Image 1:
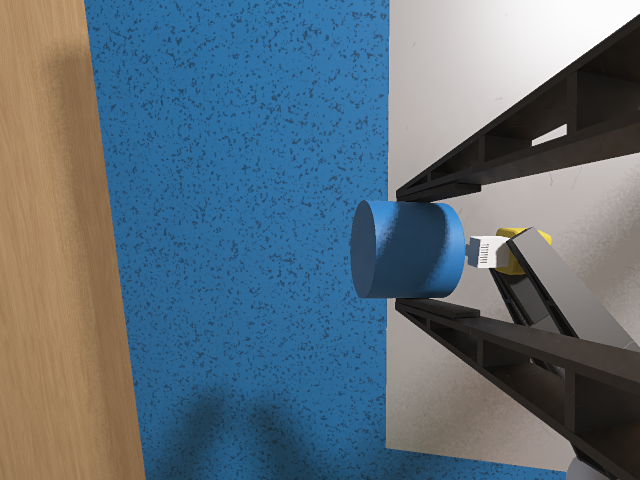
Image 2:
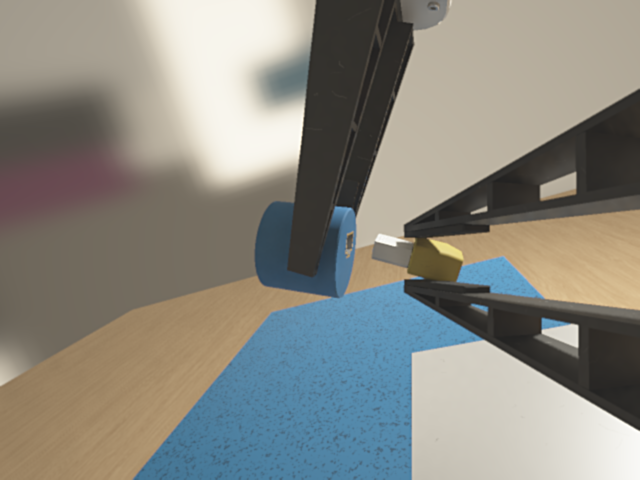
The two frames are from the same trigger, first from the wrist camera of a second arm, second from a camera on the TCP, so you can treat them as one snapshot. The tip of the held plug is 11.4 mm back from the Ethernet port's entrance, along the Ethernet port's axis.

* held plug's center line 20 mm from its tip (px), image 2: (423, 257)
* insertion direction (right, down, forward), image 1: [-0.99, -0.02, -0.17]
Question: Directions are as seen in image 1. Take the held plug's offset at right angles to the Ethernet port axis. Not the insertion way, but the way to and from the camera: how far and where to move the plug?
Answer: 1 mm farther from the camera
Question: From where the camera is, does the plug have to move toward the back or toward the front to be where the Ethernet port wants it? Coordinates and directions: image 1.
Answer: back
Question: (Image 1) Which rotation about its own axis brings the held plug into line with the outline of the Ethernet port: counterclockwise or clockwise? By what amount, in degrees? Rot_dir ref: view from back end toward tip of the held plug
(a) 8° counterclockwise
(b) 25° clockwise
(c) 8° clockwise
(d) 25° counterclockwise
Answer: c
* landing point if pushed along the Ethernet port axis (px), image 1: (447, 251)
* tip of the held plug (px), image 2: (375, 244)
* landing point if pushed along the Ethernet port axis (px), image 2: (348, 241)
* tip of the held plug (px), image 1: (473, 252)
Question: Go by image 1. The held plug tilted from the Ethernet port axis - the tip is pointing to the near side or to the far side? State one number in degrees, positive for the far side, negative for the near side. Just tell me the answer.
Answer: -8
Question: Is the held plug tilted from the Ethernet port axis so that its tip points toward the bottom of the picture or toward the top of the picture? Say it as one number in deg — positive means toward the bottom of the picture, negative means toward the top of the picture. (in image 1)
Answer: 2
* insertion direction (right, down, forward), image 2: [-0.96, -0.12, 0.25]
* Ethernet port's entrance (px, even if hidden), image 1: (446, 243)
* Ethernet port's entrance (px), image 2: (349, 242)
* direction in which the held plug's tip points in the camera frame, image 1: [-0.95, 0.02, -0.30]
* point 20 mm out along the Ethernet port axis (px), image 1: (492, 243)
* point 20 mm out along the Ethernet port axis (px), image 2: (396, 248)
